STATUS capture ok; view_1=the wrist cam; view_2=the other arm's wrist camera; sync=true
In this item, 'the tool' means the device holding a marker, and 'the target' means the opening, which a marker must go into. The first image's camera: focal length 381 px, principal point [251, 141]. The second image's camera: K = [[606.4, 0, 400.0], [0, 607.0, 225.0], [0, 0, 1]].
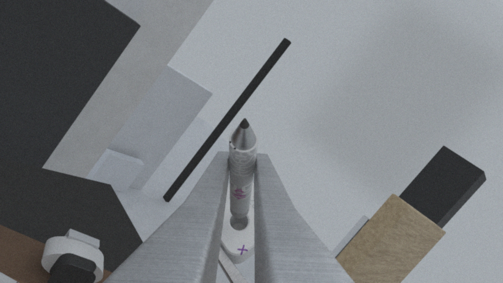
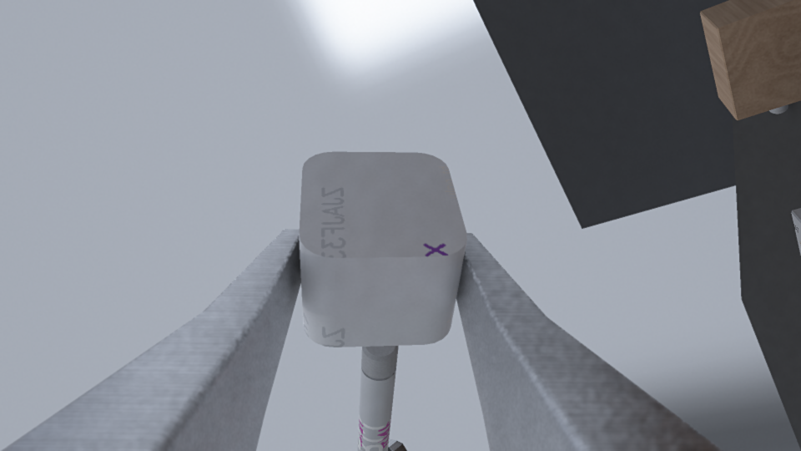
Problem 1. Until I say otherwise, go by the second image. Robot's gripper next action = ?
Move the marker 0.0005 m right and 0.0008 m closer to the camera. Then slide it straight in.
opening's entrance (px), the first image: [239, 220]
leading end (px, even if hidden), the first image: [239, 209]
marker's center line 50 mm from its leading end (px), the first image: [241, 179]
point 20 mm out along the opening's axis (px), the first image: [239, 212]
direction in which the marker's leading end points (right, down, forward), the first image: [-0.05, 0.45, 0.89]
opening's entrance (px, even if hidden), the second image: [386, 296]
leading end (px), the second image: [380, 344]
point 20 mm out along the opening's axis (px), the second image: [382, 342]
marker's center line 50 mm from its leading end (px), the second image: [373, 434]
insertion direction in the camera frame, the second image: [0.07, -0.78, -0.63]
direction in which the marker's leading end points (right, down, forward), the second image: [0.07, -0.78, -0.63]
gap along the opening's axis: 0.0221 m
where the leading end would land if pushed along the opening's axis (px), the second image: [384, 294]
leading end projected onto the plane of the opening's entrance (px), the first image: [238, 219]
